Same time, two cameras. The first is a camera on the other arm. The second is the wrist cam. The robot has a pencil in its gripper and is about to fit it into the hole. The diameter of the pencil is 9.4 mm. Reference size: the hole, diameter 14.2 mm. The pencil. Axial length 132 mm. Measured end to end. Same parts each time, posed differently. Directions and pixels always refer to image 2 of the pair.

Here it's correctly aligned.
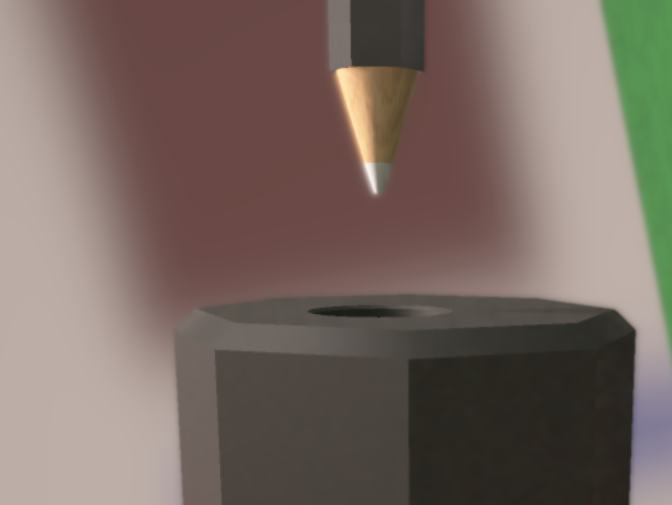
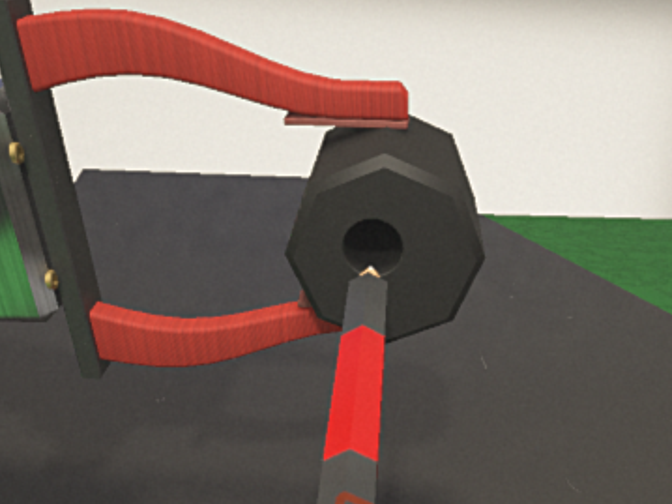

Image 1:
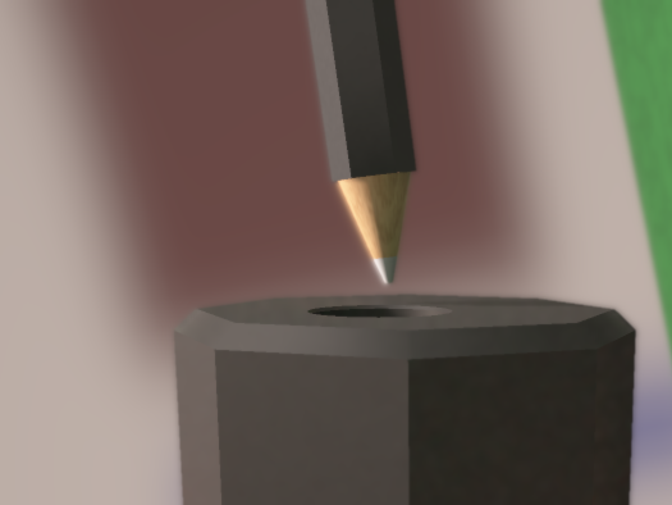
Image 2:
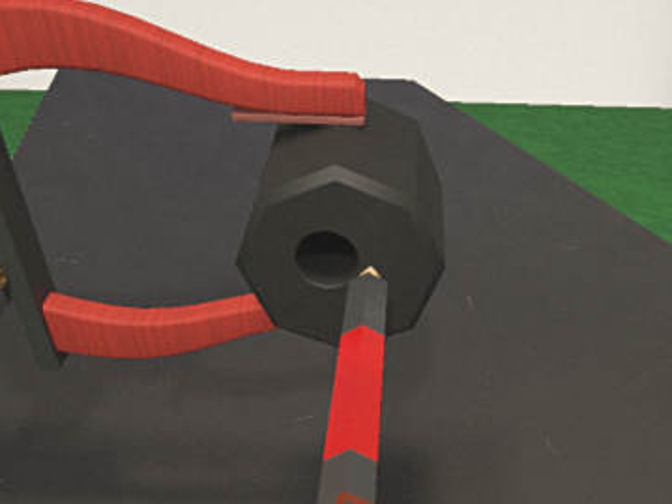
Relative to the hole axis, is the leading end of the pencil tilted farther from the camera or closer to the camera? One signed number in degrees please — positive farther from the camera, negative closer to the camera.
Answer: 7.3
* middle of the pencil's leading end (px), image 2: (370, 269)
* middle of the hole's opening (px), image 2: (326, 260)

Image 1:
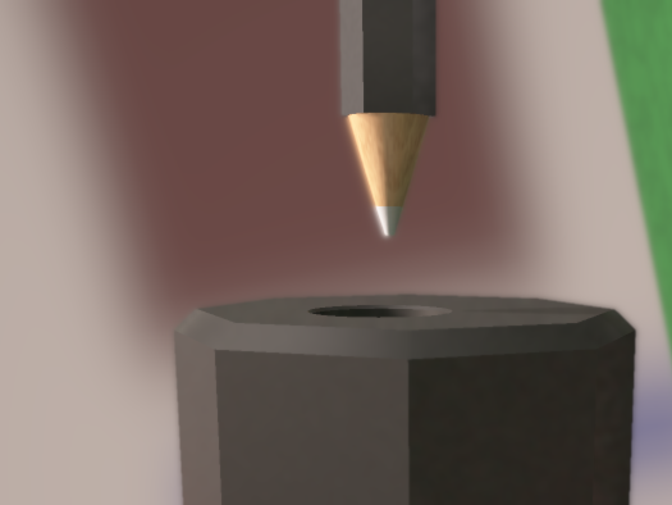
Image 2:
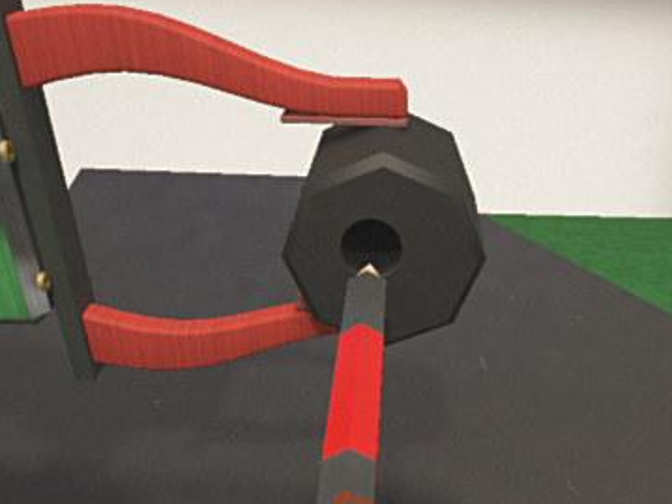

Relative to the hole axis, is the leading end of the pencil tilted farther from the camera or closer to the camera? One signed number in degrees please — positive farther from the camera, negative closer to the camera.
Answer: -0.2

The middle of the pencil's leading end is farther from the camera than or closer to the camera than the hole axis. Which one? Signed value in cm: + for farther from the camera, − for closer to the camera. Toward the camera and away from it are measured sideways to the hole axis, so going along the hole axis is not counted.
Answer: 0.1
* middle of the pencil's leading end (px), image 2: (369, 267)
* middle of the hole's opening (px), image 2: (371, 249)

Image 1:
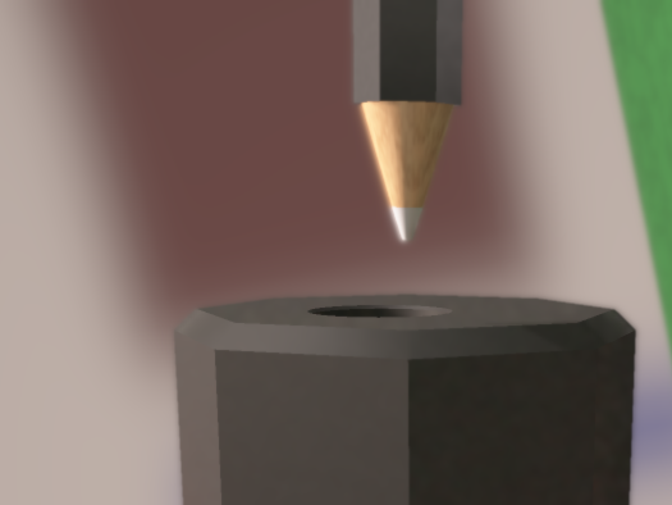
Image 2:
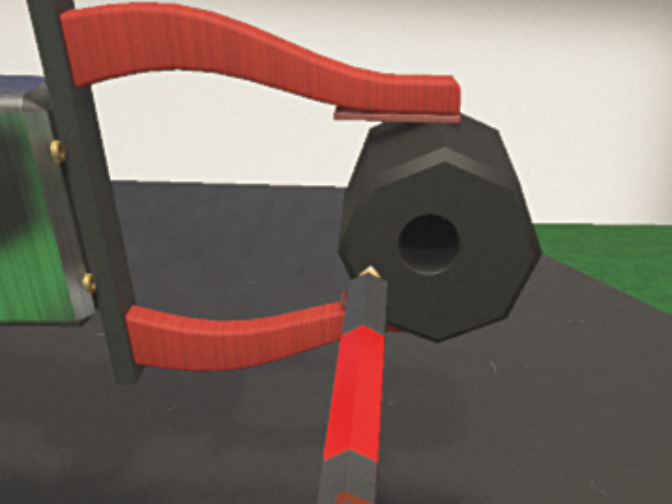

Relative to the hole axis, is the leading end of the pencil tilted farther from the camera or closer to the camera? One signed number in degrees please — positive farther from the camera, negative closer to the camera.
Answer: -0.5

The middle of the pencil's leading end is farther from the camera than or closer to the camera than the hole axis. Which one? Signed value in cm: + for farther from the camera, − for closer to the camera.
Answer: 0.2
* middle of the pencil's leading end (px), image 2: (370, 269)
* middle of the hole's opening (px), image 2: (429, 245)
